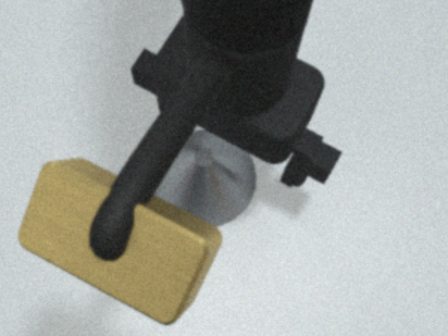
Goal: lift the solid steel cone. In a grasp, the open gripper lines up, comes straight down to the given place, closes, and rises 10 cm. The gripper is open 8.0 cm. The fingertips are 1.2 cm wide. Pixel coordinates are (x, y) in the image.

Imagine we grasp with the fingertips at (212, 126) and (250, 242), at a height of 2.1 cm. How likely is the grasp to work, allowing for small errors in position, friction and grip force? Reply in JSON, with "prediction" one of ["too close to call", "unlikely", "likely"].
{"prediction": "unlikely"}
